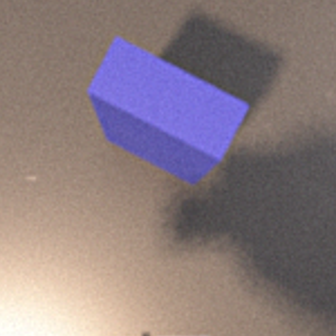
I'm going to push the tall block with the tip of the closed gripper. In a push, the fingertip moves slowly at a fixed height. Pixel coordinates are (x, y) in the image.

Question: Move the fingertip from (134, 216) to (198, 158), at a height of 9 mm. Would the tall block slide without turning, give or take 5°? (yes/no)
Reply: no
